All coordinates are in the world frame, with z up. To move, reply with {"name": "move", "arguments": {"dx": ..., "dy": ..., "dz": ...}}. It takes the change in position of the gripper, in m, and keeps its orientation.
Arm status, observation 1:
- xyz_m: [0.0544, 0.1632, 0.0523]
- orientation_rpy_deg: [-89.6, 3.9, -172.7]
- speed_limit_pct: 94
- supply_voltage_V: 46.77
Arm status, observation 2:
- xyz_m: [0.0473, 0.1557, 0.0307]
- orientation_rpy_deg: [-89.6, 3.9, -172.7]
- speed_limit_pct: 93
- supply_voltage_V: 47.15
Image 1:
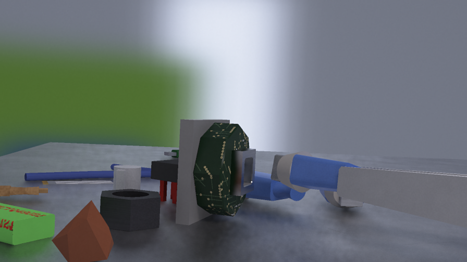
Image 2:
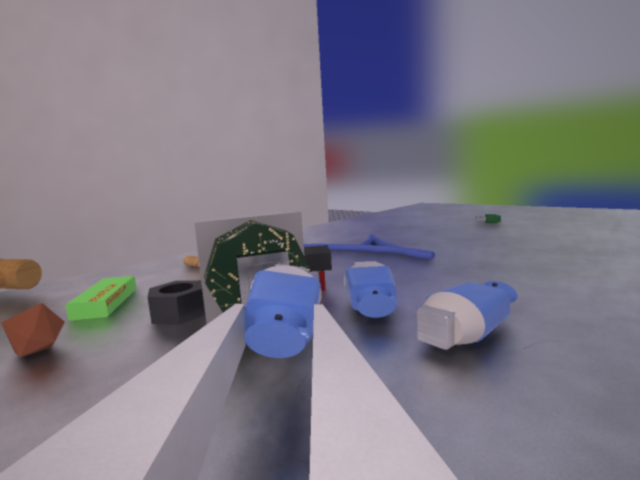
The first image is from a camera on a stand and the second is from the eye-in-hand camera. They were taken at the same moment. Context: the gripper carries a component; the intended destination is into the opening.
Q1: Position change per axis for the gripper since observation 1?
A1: [-0.0071, -0.0075, -0.0216]
